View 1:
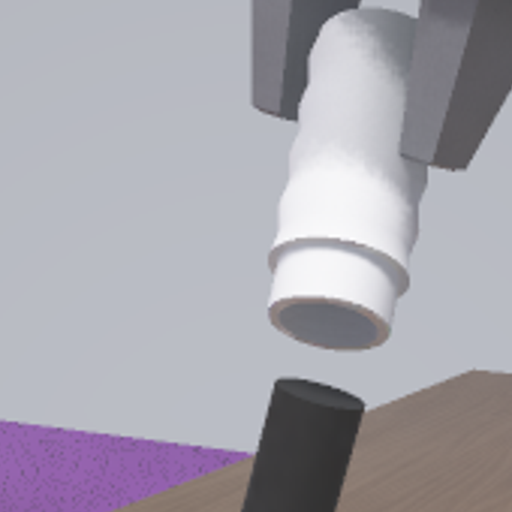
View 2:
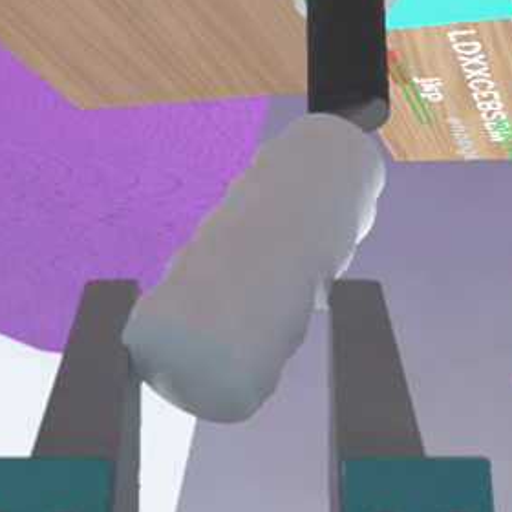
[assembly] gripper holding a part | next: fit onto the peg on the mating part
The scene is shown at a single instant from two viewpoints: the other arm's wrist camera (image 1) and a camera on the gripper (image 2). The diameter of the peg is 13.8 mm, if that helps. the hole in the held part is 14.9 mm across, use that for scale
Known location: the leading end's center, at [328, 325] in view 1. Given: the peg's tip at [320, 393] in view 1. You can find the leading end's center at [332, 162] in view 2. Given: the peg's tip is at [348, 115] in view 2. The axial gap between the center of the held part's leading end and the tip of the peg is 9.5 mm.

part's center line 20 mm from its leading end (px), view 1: [351, 204]
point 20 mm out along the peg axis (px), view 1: [356, 260]
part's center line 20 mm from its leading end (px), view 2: [279, 238]
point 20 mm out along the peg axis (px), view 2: [352, 224]
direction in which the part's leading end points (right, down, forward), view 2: [0.43, -0.67, 0.60]
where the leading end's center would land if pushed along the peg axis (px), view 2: [330, 111]
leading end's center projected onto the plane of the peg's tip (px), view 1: [311, 386]
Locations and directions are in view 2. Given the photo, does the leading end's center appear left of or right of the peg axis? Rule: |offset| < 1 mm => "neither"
left
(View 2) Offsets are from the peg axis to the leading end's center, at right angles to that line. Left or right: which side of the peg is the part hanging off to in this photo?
left
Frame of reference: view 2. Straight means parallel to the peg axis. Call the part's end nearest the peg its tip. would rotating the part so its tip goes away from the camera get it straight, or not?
no
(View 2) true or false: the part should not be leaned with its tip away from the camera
true
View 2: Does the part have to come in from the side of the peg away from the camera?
No
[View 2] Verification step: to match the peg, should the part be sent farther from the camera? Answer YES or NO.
YES
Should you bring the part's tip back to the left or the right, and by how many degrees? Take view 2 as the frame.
The left, 23°
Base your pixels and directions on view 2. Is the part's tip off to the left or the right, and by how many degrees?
The right, 23°
